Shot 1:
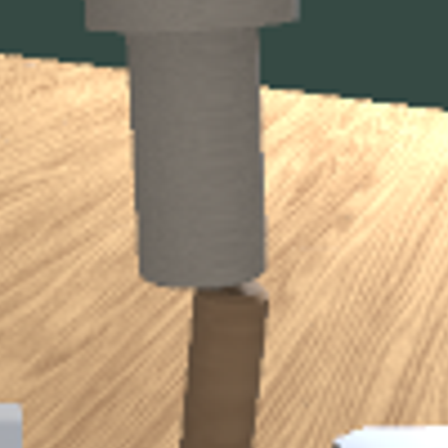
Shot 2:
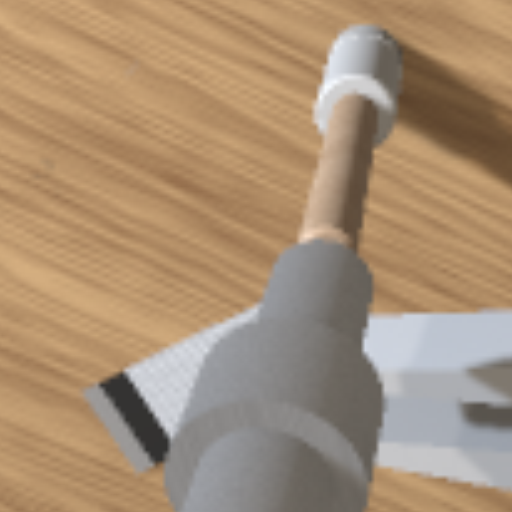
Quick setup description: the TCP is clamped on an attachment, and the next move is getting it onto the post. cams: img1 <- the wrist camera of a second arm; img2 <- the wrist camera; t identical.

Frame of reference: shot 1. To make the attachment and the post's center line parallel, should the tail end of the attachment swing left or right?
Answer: Right

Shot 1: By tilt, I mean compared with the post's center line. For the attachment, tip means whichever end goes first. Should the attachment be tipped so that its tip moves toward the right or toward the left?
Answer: Its tip should move toward the left.

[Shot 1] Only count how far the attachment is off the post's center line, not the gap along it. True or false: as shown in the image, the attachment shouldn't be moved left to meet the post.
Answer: True

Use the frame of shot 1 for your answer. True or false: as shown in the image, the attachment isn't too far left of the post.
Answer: False

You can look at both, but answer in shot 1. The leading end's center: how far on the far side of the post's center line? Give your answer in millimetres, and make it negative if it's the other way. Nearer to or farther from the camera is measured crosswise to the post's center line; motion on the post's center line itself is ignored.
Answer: -0.3

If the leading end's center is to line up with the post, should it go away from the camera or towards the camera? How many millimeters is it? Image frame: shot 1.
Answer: Away, 0.3 mm

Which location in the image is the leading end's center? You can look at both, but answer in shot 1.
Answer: (203, 272)

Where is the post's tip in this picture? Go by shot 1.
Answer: (232, 285)

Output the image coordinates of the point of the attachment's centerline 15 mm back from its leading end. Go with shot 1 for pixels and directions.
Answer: (196, 122)

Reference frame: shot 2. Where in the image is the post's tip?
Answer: (325, 257)

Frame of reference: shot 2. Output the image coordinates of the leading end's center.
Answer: (322, 284)

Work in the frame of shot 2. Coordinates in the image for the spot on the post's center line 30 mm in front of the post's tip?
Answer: (303, 366)

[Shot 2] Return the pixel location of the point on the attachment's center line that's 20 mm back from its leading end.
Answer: (297, 373)

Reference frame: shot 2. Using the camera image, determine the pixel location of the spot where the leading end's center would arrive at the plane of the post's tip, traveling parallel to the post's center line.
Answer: (323, 280)

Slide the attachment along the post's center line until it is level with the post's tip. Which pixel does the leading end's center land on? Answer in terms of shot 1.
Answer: (202, 283)
